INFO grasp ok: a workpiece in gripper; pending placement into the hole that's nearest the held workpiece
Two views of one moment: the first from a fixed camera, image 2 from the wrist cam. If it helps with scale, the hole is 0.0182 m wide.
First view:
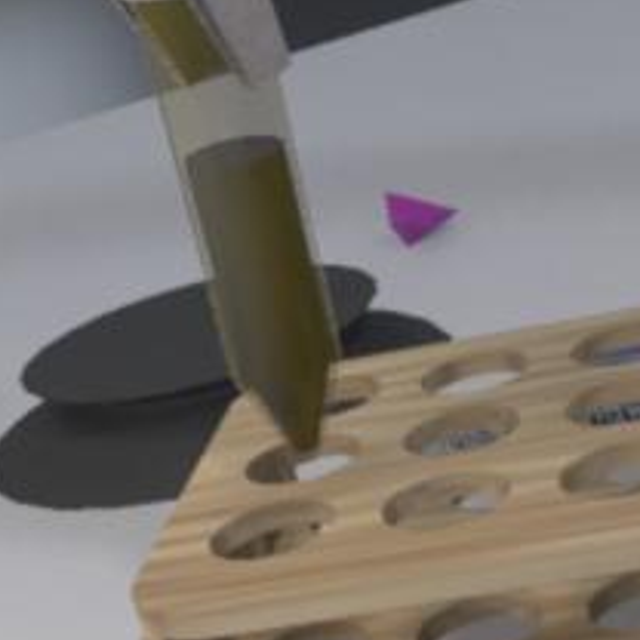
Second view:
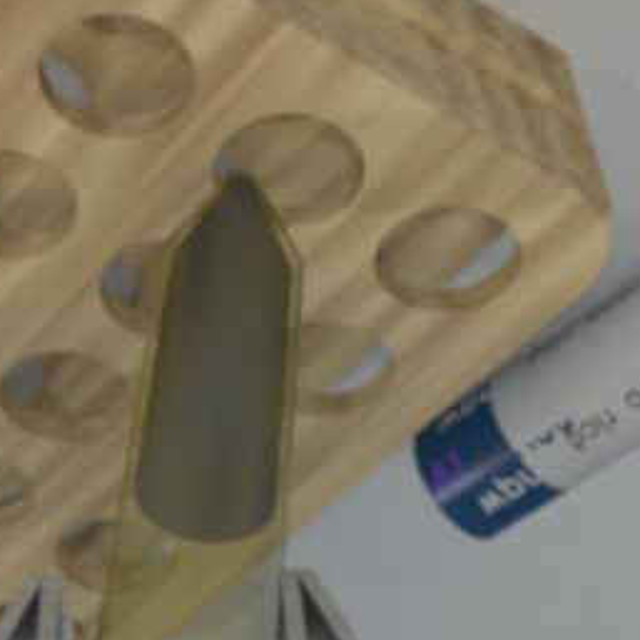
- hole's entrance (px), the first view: (302, 458)
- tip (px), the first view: (307, 451)
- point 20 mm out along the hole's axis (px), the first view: (266, 334)
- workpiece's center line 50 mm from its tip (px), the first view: (226, 119)
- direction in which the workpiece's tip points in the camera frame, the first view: [0.16, 0.85, 0.50]
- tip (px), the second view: (241, 181)
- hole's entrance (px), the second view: (288, 172)
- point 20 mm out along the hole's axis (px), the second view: (295, 292)
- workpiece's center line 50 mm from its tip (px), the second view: (199, 537)
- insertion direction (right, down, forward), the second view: [0.02, -0.57, 0.82]
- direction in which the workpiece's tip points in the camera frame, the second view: [0.12, -0.57, 0.81]
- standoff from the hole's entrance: 3 mm
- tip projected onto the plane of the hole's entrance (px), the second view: (241, 165)
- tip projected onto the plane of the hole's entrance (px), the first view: (313, 469)
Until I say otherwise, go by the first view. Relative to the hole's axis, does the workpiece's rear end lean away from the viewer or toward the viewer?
toward
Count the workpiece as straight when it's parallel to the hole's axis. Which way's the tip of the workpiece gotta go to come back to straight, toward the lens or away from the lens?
Toward
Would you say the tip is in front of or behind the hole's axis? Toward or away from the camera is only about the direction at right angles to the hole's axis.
in front
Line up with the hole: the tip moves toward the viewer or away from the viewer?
away
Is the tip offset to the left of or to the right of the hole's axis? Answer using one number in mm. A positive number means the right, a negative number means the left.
1
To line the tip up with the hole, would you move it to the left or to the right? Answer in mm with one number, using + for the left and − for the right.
1
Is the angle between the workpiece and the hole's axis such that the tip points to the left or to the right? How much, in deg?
left, 2 degrees
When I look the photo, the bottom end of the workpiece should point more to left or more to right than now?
right
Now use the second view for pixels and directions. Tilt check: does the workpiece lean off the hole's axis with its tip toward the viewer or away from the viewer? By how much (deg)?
0 degrees
